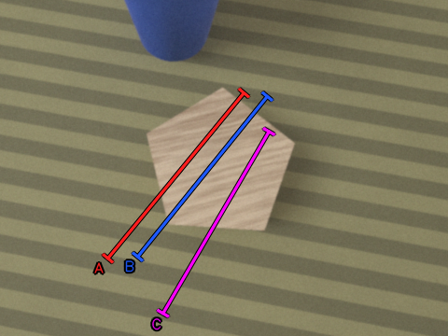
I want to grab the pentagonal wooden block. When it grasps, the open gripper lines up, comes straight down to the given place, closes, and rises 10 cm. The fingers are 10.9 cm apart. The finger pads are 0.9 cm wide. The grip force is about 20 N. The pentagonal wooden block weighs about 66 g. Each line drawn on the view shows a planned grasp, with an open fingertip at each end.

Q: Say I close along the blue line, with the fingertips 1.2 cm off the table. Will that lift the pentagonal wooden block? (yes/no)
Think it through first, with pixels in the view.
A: Open fingertips: [137, 256] and [267, 96]
Way in: clear.
The fingers overlap it by 2.4 cm from their tips.
Width at the pads: 6.5 cm
Once gripped, the pads press on it head-on.
Weight: about 66 g
Center of mass: [215, 167], 0.5 cm horizontally from the middle of where it's gripped
The pads can hold that.
Answer: yes
